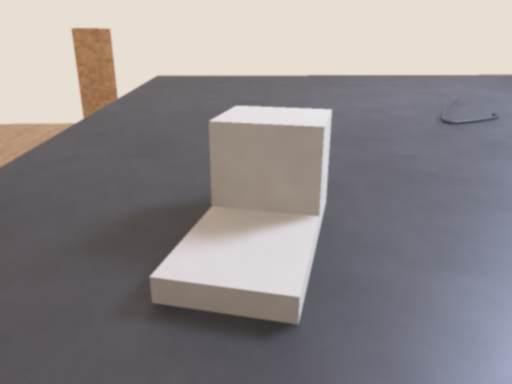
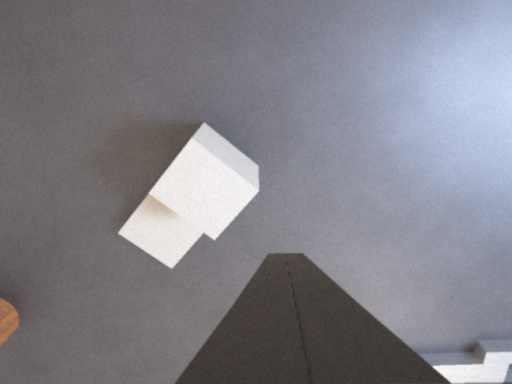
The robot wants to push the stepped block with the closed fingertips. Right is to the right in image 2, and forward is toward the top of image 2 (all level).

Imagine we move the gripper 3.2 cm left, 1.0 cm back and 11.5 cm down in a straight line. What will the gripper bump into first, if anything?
The stepped block
